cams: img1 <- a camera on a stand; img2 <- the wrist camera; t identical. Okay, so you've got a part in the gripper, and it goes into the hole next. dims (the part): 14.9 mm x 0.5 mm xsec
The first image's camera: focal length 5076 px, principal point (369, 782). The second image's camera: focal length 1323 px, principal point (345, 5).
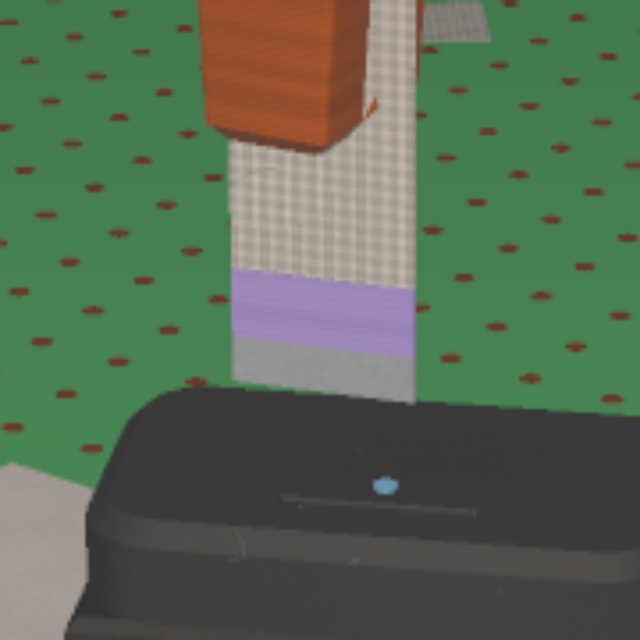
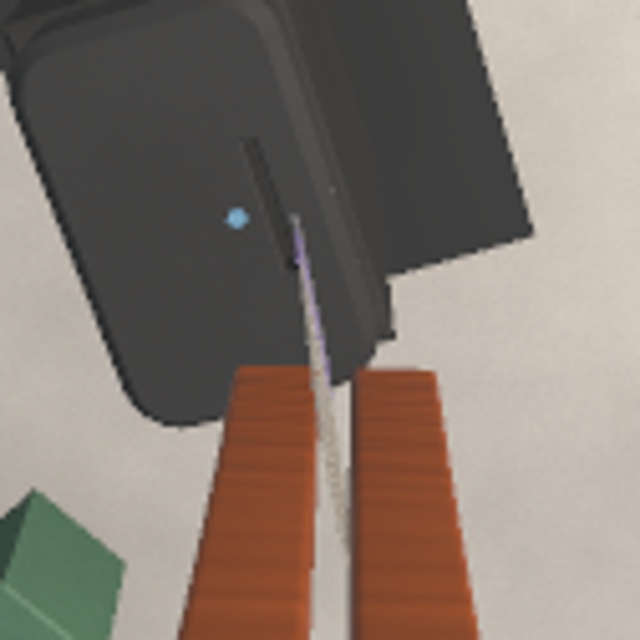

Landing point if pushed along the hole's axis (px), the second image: (309, 232)
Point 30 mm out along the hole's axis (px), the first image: (381, 161)
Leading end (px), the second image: (308, 281)
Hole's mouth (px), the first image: (378, 508)
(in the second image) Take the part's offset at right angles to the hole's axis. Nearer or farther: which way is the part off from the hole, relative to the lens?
Farther
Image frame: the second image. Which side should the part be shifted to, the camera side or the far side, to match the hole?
The camera side, 2.7 mm.
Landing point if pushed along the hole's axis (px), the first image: (323, 521)
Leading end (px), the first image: (323, 390)
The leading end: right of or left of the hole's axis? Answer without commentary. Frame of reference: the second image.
Right
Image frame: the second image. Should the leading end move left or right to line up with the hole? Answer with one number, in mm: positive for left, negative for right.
4.3
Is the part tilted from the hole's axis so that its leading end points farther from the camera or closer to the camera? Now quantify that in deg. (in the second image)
Farther, 1°
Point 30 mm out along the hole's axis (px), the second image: (258, 352)
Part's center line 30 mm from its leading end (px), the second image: (331, 454)
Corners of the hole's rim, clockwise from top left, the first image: (282, 497), (476, 511), (474, 519), (279, 505)
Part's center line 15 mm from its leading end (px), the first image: (322, 220)
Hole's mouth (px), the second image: (270, 207)
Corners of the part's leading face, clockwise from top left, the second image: (292, 216), (297, 215), (324, 345), (320, 346)
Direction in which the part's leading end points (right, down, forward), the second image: [-0.08, -0.24, 0.97]
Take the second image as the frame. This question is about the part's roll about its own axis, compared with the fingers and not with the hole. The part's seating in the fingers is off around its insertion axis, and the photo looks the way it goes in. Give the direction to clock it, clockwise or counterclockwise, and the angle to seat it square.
clockwise, 12°
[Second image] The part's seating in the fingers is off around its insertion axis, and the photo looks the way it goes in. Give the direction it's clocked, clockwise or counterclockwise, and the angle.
counterclockwise, 12°
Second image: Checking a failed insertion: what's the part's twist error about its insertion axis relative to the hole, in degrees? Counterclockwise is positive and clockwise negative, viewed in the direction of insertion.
-6°
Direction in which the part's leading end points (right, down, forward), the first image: [0.00, 0.84, 0.54]
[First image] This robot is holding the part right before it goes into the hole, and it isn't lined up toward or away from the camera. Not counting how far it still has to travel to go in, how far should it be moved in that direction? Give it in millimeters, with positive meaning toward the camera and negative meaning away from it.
-2.5 mm
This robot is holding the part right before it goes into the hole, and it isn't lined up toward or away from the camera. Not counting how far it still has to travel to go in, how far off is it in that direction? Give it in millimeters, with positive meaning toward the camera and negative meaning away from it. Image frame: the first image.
+2.5 mm
